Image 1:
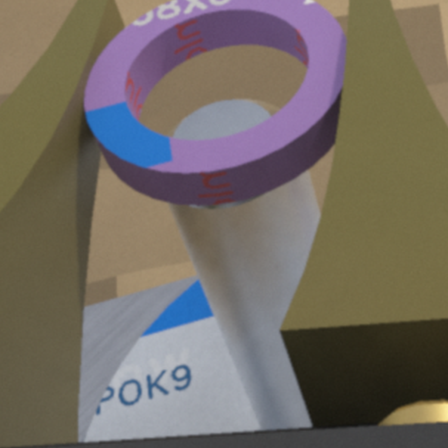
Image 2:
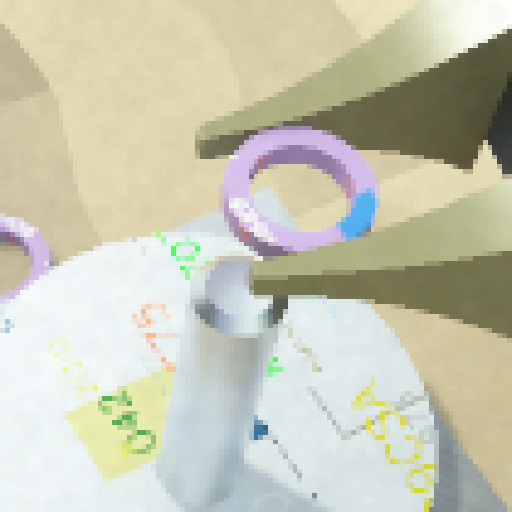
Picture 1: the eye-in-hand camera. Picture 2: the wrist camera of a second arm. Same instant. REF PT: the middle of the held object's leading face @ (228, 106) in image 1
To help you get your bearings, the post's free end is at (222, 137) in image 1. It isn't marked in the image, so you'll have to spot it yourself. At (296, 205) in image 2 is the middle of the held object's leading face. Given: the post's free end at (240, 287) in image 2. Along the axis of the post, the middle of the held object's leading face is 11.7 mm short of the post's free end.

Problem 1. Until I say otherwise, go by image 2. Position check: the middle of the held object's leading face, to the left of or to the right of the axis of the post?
Right
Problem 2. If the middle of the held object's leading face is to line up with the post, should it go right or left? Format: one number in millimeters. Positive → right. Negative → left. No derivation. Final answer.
-5
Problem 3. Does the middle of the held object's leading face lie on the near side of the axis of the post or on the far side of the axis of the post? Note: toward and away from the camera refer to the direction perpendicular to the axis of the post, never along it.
Far side
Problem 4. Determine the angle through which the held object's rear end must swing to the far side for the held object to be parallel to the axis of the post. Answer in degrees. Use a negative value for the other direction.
0
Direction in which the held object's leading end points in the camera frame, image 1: [0.11, 0.72, 0.68]
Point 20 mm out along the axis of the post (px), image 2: (259, 204)
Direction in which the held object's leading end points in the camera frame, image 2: [-0.11, 0.53, 0.84]
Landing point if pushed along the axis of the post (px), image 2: (284, 253)
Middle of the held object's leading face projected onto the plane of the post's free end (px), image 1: (257, 198)
